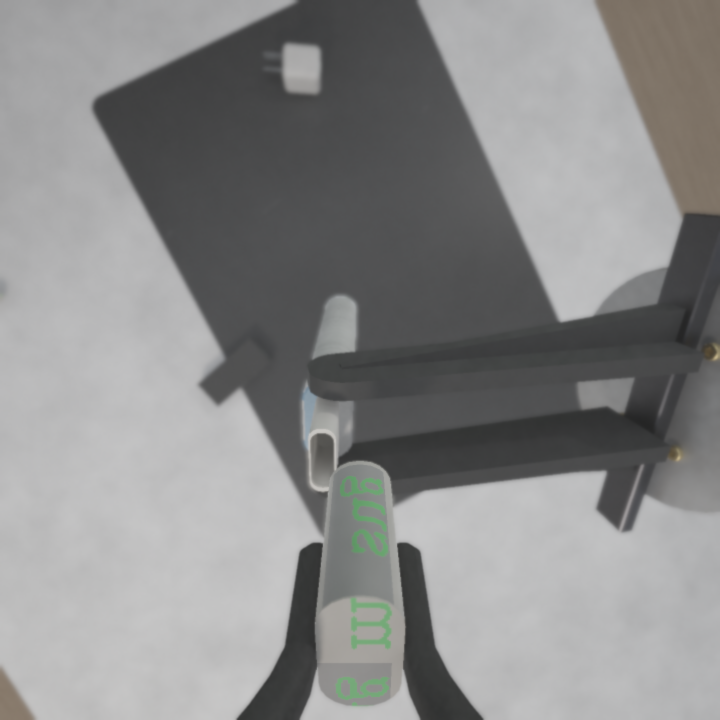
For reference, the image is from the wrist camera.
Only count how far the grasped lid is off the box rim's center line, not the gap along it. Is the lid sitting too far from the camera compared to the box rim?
Yes
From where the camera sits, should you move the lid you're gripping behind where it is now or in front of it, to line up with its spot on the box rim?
In front
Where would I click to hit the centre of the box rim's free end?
(322, 461)
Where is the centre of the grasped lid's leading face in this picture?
(359, 507)
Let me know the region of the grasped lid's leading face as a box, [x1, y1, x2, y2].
[329, 460, 390, 550]
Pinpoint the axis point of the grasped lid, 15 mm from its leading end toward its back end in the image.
(359, 570)
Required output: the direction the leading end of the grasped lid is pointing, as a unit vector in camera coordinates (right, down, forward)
[0.00, -0.39, 0.92]
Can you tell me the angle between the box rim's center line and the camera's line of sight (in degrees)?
36.4
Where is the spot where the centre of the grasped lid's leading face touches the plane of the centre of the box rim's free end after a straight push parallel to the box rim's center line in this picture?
(359, 467)
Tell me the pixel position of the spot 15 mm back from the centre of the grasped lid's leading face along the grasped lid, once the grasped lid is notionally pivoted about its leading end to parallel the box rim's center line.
(359, 570)
